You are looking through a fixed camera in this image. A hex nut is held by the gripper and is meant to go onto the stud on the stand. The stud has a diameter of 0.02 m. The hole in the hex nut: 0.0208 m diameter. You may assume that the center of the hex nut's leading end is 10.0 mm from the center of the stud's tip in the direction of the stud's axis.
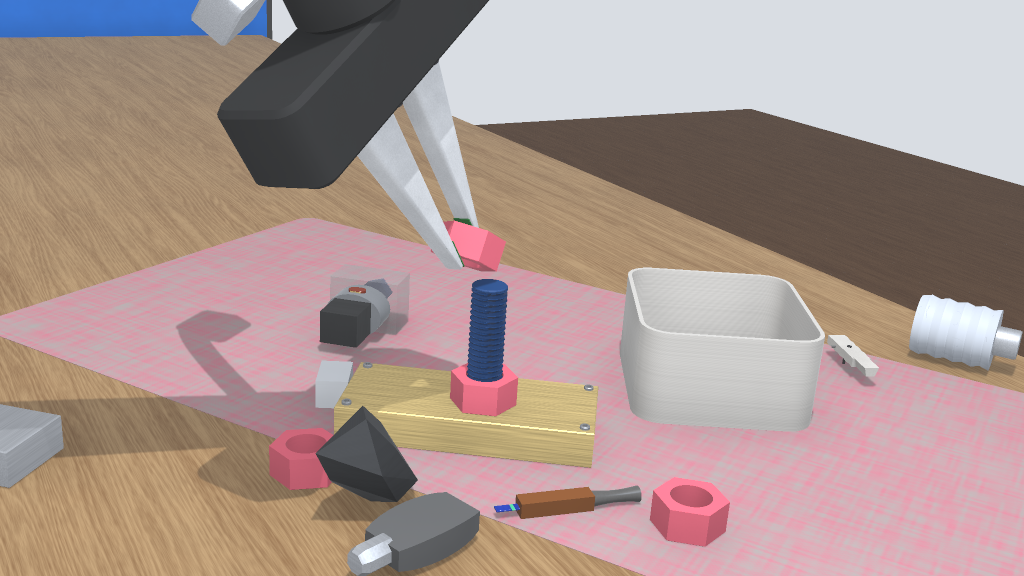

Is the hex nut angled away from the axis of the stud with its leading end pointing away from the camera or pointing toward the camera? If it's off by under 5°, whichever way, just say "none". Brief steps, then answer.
If it were straight, the hex nut would be seen about 71° from end-on
It's seen about 98° from end-on
Its upper end leans 98 - 71 = 27° away from the camera, so its leading end points toward the camera
=> toward

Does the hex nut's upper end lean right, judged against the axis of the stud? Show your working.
Leading end at (463, 261)
10 mm back along its center line: (469, 244)
If it were straight, that would be at (464, 243)
The difference has a component of 4.7 px right
At about 1.88 px/mm, that's 4.7 / 1.88 = 2.5 mm
Its upper end leans asin(2.5 / 10) = 14° that way, so its leading end points left
=> yes

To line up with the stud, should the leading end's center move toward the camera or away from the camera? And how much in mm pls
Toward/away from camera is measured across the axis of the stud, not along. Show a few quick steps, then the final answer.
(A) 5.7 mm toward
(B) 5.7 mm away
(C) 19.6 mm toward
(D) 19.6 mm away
Leading end at (463, 261), stud at (490, 284)
Gap along the axis ≈ 10.0 mm
Pushed straight on, it lands at (462, 279)
Its miss has a component of 3.6 px away from the camera
Scale that way ≈ 0.63 px/mm
Offset = 3.6 / 0.63 = 5.7 mm
=> A
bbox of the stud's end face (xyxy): [472, 278, 507, 290]
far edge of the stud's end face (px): (490, 278)
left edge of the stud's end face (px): (472, 283)
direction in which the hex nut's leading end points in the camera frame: [-0.30, 0.95, -0.13]
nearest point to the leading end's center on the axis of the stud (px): (491, 266)
